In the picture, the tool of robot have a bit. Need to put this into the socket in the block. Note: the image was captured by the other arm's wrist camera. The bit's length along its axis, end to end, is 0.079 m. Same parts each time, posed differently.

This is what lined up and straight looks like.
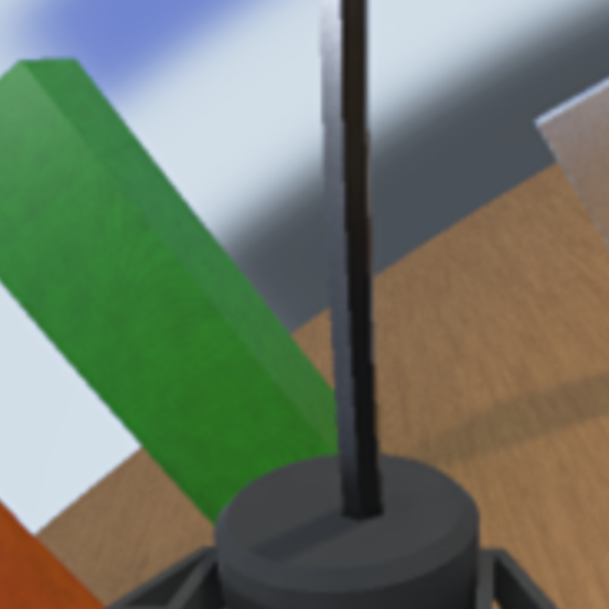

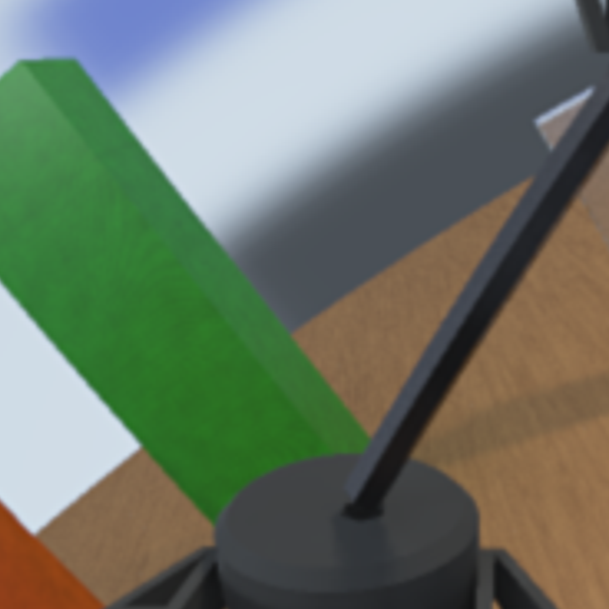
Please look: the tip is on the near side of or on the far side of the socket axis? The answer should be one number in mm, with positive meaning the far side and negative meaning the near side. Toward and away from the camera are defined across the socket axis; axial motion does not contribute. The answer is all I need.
-0.1
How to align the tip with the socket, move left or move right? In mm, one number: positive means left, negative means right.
-0.2
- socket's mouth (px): (363, 510)
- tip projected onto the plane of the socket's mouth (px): (362, 510)

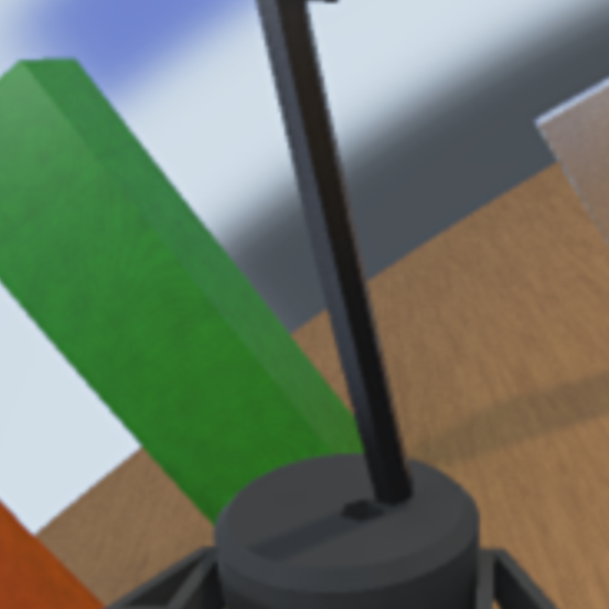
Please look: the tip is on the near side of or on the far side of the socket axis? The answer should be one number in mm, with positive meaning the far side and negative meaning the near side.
2.3
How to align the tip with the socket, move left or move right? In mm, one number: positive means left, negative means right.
4.6
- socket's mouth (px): (363, 510)
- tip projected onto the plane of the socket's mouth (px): (396, 500)

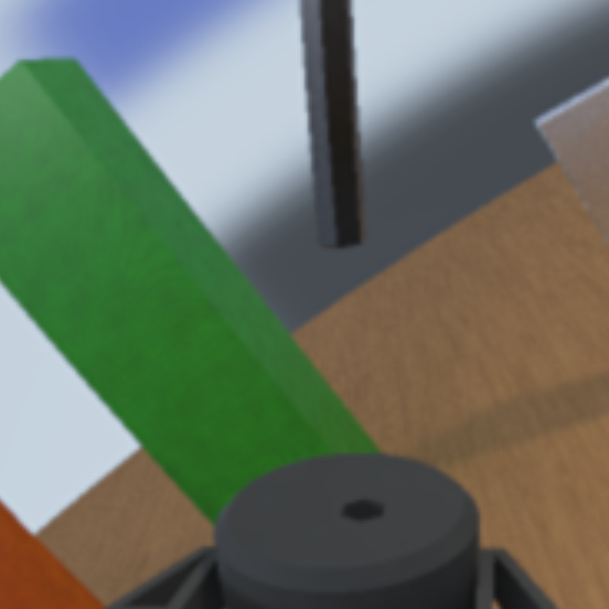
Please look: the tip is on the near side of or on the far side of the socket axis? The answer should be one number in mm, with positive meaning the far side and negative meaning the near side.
-3.9
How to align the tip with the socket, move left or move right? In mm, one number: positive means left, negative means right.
-0.8
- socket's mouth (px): (363, 510)
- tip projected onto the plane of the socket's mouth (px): (358, 524)

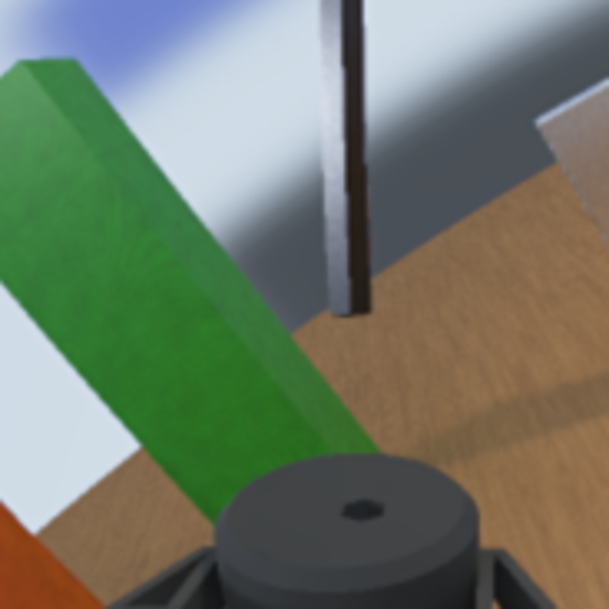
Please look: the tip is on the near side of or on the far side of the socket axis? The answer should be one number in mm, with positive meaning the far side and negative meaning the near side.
0.1
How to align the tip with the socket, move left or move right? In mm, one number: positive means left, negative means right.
-0.1
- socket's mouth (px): (363, 510)
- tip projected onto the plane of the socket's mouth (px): (362, 509)
